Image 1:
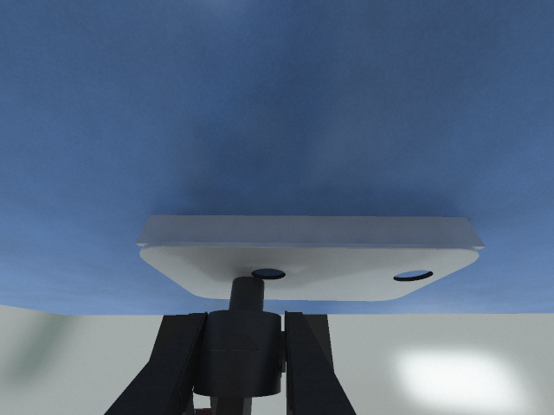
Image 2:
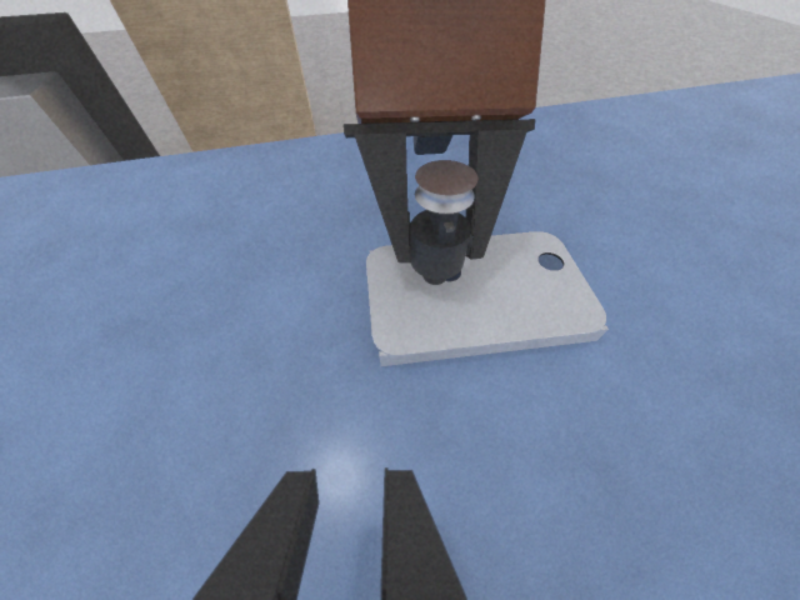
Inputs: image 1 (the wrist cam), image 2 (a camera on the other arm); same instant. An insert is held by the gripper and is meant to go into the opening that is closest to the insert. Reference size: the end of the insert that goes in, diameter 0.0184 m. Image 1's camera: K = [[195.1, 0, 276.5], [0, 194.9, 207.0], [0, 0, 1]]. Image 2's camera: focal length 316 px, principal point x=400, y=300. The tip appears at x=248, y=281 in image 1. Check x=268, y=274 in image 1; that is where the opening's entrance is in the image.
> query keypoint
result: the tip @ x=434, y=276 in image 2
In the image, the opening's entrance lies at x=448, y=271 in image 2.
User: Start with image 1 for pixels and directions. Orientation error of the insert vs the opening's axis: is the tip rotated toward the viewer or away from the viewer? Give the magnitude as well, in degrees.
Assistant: 0.0°

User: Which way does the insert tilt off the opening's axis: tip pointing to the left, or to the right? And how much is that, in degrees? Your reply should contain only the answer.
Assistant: 0.0°

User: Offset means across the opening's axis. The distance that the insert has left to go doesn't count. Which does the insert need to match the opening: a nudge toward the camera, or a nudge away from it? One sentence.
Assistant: It needs a nudge toward the camera.

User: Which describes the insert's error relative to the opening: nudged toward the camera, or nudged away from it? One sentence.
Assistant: It's nudged away from the camera.

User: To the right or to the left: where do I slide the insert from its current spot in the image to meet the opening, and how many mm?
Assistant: To the right, 10.9 mm

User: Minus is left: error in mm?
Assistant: -10.9 mm
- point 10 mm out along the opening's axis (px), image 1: x=267, y=293
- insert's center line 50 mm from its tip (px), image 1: x=236, y=401
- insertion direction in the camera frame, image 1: [0.02, -0.80, 0.60]
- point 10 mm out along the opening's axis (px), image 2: x=449, y=262
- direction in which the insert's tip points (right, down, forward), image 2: [0.01, 0.60, 0.80]
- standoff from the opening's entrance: 2.5 mm
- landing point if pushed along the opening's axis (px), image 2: x=434, y=278
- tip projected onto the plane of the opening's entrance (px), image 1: x=249, y=276
